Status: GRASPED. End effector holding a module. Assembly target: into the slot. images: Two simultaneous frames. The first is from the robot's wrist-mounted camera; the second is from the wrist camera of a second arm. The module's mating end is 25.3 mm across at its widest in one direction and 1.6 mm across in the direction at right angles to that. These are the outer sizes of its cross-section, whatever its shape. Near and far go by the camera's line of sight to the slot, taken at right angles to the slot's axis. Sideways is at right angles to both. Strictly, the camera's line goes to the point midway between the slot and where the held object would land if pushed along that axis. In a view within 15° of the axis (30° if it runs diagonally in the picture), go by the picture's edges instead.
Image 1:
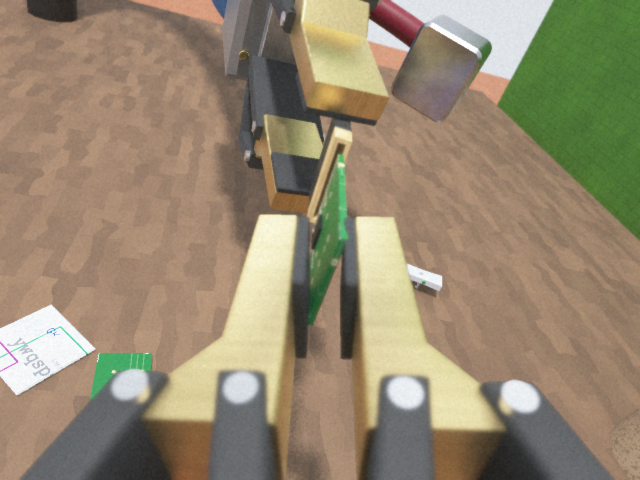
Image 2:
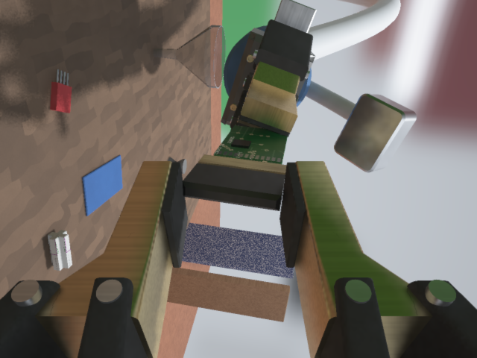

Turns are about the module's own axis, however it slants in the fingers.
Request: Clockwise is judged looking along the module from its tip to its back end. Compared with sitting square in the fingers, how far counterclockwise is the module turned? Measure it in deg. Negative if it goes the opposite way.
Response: 16
